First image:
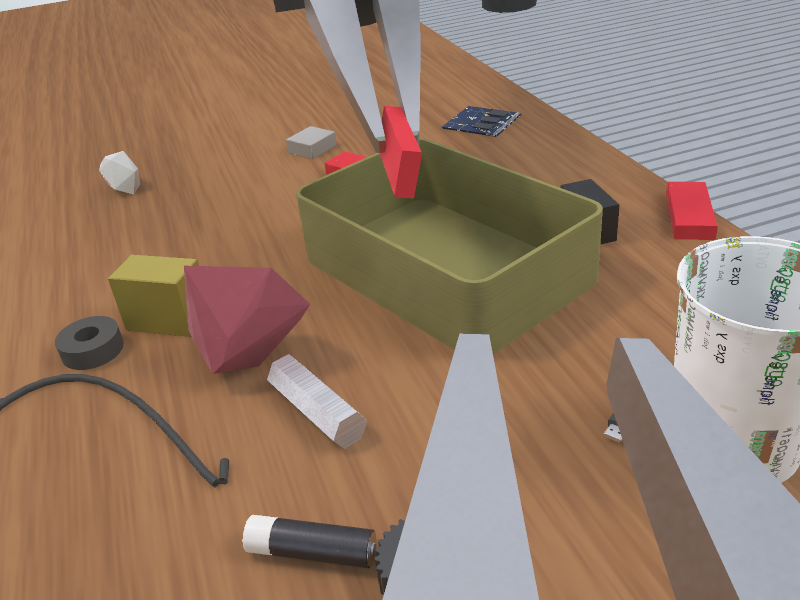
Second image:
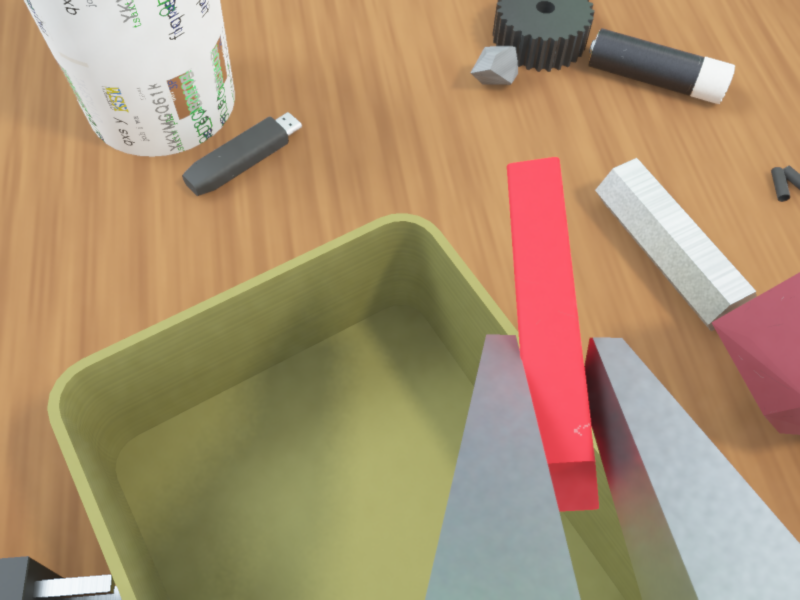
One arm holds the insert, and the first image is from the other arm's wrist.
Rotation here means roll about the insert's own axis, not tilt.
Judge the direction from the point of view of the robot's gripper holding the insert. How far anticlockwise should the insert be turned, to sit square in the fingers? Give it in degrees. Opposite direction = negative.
-15
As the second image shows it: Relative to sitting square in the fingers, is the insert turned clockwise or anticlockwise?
Anticlockwise
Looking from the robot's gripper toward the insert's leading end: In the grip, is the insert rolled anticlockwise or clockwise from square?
Anticlockwise
